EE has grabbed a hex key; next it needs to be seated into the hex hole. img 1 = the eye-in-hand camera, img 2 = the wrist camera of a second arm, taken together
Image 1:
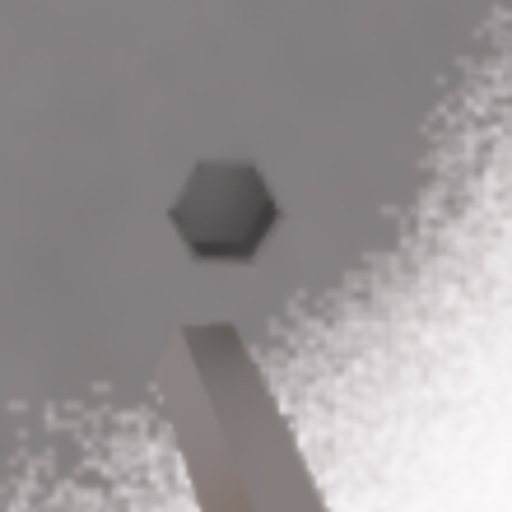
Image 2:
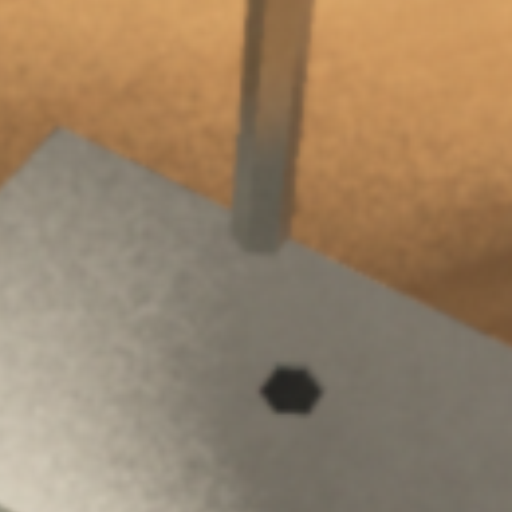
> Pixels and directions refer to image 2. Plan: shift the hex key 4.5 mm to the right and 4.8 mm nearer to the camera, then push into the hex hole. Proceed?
Not yet. Roll the hex key 2 deg clockwise, as seen from its rear end. Then make that move, and slide it straight in.
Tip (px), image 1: [206, 368]
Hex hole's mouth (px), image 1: [227, 213]
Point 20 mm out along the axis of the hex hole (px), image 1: [258, 265]
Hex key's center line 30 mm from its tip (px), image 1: [256, 488]
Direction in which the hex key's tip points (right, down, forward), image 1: [0.04, -0.24, 0.97]
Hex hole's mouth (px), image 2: [291, 388]
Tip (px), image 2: [260, 236]
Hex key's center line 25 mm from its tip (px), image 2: [276, 47]
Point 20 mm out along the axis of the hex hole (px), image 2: [306, 260]
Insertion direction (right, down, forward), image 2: [-0.05, 0.69, 0.72]
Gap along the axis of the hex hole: 17.1 mm
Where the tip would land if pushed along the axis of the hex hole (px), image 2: [251, 345]
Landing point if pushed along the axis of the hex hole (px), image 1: [184, 316]
